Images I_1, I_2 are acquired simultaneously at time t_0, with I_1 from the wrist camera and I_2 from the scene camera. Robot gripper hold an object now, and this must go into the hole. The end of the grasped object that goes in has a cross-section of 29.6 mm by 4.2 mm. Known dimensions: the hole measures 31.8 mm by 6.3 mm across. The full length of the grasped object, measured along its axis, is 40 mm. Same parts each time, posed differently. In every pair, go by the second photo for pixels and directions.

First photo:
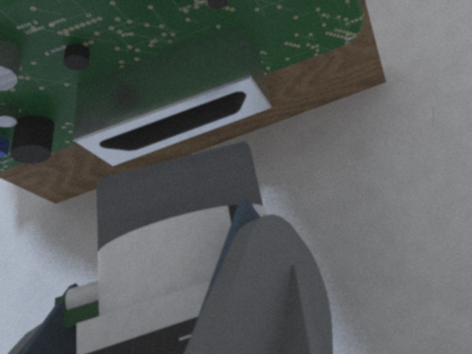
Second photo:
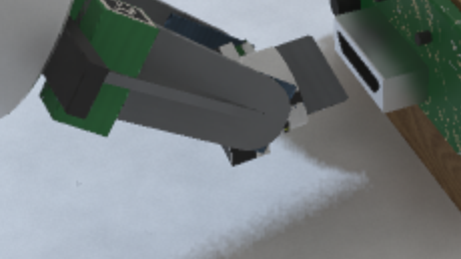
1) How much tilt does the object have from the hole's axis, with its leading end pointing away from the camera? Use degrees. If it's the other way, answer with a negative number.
-3
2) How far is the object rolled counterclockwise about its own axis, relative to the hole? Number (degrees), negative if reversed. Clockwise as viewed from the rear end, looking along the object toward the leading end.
-13
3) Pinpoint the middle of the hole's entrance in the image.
[357, 63]
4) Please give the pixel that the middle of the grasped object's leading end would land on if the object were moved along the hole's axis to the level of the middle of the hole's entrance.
[356, 62]

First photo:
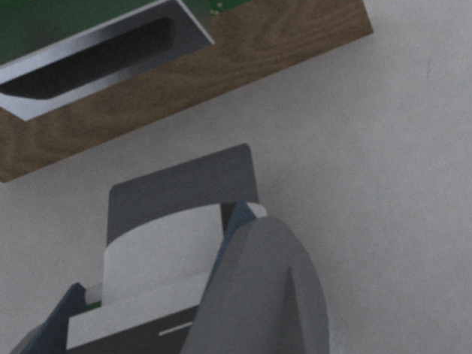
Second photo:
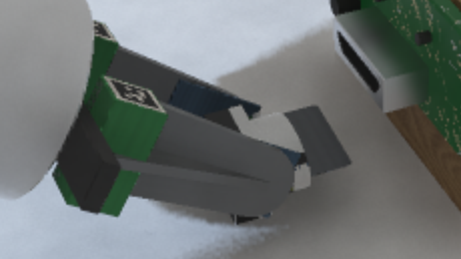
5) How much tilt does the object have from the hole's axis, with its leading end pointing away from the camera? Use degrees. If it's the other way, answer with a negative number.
0
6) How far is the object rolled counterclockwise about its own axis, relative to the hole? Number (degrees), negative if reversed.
-7
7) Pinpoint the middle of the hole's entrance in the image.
[357, 63]
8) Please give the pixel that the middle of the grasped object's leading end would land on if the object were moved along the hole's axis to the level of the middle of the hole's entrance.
[357, 130]
